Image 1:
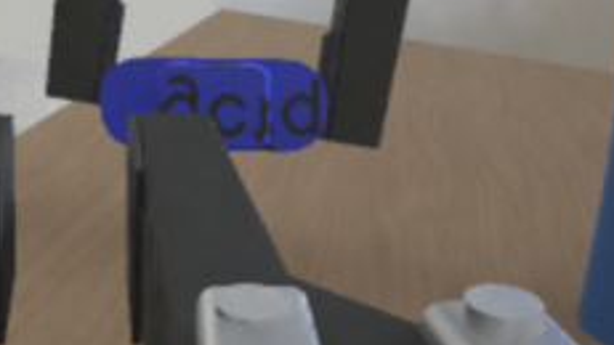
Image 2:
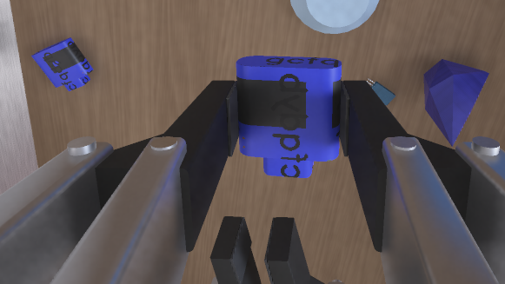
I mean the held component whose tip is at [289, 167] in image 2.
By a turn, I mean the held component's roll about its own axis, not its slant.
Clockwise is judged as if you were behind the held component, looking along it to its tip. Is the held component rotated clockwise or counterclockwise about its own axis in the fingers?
clockwise
